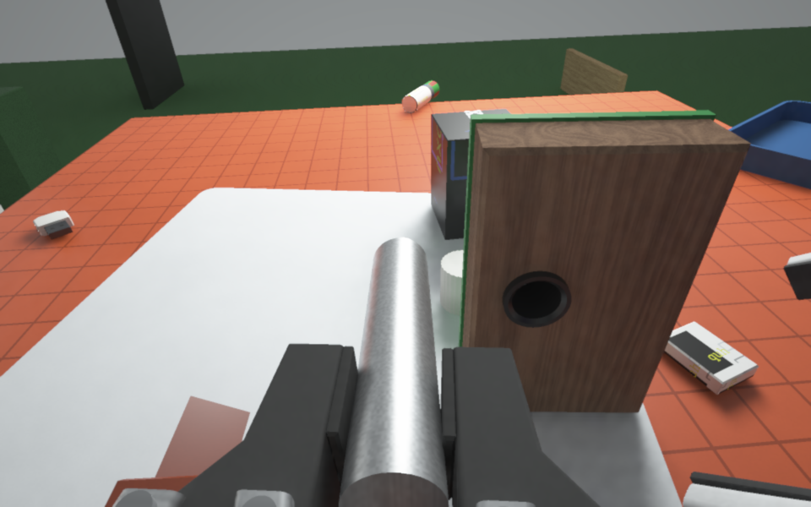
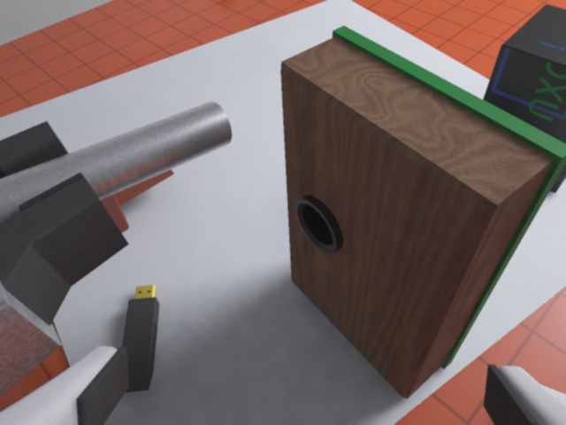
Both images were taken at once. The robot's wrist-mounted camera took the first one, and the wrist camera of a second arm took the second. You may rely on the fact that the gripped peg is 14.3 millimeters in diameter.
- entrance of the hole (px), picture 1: (537, 303)
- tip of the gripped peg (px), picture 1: (400, 262)
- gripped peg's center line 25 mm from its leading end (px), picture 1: (398, 316)
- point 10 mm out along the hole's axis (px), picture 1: (544, 326)
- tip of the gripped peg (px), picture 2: (218, 123)
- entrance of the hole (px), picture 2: (314, 227)
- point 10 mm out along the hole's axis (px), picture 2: (289, 244)
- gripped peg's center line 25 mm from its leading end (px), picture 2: (146, 152)
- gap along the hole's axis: 6.0 mm
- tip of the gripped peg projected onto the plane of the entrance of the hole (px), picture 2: (234, 115)
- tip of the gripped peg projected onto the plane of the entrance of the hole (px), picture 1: (401, 249)
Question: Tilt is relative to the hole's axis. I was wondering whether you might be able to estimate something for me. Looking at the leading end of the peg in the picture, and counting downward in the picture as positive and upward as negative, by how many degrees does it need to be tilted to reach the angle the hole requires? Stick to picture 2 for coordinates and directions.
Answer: -3.1°
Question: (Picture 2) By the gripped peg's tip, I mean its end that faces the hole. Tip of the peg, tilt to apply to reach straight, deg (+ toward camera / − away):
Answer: 6.9°
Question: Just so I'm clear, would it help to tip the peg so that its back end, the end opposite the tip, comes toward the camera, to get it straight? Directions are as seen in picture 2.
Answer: No
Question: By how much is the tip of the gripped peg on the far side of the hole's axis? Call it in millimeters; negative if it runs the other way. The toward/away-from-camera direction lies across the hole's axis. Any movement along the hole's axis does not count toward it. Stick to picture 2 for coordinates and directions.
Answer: 10.9
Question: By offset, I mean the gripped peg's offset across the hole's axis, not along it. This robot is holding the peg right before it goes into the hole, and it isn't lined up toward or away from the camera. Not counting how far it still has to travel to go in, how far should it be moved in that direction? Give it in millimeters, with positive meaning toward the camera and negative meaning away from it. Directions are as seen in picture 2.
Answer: +10.9 mm
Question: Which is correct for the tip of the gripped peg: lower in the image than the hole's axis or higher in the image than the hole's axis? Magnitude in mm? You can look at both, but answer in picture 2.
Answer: 42.8 mm higher
